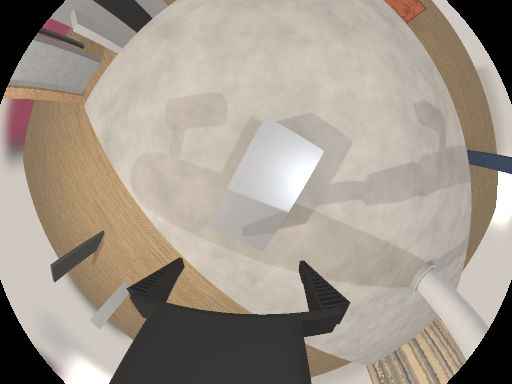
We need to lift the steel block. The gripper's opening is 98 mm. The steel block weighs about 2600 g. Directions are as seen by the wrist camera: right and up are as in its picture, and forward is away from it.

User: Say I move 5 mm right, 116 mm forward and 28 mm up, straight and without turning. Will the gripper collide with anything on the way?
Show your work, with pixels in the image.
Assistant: Path of the gripper's tip: [238, 266] to [249, 214]
Height above the table: 88 mm to -32 mm
After 88 mm, a finger hits the table at [286, 219].
Answer: Yes
